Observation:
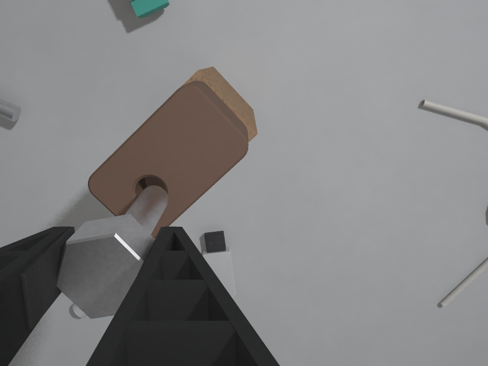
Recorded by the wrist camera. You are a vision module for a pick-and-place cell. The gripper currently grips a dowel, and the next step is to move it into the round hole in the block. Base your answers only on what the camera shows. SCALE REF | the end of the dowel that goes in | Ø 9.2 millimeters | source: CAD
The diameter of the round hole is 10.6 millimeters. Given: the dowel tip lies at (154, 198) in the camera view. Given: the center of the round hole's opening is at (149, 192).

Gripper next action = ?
Shift the dowel 3 mm left. Then guide it straight in.

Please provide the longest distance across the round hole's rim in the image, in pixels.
31

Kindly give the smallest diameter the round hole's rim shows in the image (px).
29

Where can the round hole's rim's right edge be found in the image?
(165, 192)

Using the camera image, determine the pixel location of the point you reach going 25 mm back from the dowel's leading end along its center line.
(135, 227)

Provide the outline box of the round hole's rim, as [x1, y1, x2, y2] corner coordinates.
[134, 177, 164, 206]

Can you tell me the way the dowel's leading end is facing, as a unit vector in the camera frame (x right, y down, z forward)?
[0.02, -0.28, 0.96]

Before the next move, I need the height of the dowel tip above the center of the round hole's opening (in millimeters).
7

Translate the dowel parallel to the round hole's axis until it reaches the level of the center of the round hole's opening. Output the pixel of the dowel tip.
(158, 192)

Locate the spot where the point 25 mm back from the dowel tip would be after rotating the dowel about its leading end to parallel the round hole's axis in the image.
(137, 225)

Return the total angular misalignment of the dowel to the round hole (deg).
2
